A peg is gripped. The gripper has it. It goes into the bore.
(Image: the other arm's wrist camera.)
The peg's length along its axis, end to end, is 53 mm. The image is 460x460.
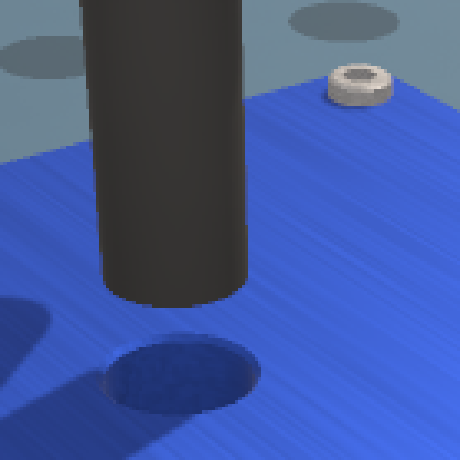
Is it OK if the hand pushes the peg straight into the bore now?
Yes. It's lined up and straight, so push it straight in.
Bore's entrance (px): [178, 372]
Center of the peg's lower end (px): [175, 273]
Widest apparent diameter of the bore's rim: 151 px
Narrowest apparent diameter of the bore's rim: 75 px
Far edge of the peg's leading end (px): [173, 240]
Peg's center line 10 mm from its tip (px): [168, 144]
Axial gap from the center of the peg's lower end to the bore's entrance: 8 mm
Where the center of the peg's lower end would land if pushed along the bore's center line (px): [180, 370]
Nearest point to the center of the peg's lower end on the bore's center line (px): [173, 275]
